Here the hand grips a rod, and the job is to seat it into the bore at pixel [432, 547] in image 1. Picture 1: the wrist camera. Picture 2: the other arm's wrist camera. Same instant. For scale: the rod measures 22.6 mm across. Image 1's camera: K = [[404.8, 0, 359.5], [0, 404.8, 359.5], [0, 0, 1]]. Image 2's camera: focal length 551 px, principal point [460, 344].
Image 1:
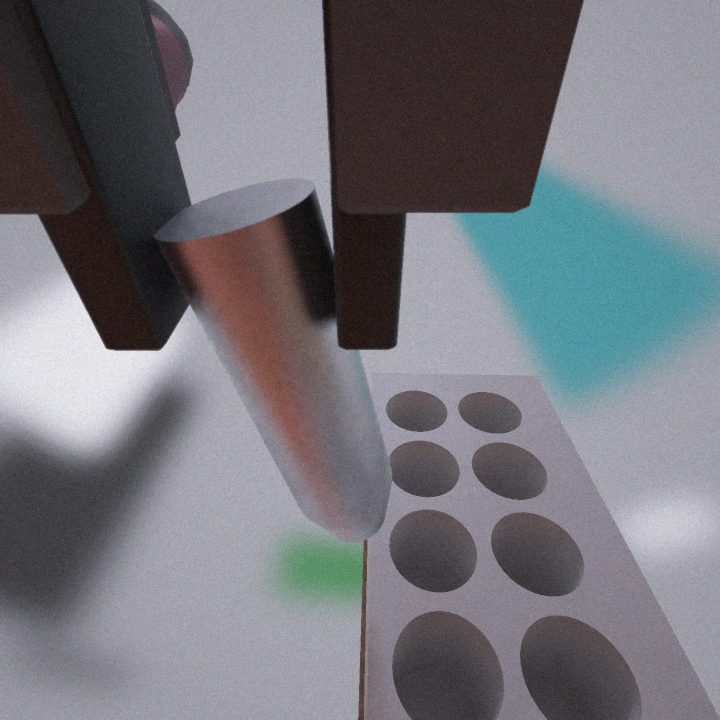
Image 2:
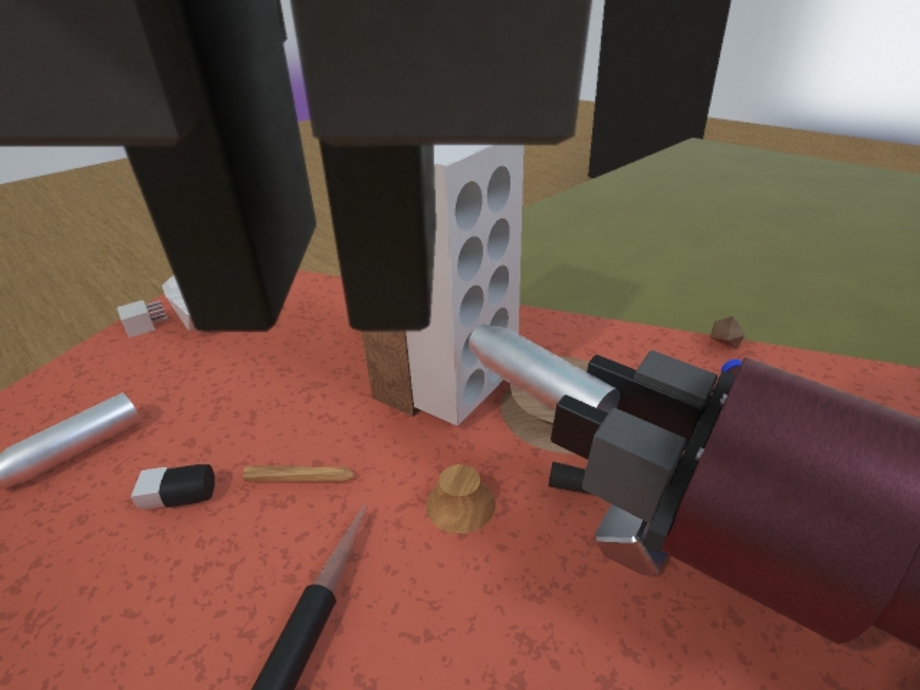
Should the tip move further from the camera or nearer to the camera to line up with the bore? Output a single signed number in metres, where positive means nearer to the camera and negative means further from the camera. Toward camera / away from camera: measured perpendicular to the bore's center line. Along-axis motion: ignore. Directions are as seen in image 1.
-0.0048

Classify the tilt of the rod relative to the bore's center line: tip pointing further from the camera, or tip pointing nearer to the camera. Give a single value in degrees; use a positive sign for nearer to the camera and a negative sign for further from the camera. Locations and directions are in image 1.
-4.4

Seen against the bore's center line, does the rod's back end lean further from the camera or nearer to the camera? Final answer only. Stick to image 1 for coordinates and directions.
Nearer

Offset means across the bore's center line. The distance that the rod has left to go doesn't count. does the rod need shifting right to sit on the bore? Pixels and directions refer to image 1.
yes

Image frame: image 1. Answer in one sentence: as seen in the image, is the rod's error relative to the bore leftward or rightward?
Its error is leftward.

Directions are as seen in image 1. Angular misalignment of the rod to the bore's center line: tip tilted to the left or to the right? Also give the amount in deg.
11.5° right

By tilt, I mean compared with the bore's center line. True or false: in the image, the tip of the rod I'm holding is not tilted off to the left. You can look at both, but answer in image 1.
True
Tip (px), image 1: [356, 513]
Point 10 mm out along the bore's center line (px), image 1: [436, 526]
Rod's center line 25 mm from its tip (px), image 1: [330, 448]
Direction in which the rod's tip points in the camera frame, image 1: [0.21, 0.78, 0.59]
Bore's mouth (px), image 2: [471, 306]
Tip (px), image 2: [478, 337]
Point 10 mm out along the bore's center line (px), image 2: [487, 311]
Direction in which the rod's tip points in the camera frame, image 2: [-0.69, -0.43, 0.58]
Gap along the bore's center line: 0.0180 m
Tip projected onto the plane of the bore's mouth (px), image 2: [450, 327]
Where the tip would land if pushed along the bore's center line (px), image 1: [357, 553]

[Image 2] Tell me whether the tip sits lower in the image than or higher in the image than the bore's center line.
Lower

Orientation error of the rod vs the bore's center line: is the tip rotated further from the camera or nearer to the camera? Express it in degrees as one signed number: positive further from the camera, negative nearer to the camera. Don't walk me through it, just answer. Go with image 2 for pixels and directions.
7.9

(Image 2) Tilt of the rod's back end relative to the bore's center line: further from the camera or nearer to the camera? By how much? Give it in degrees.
7.9° nearer
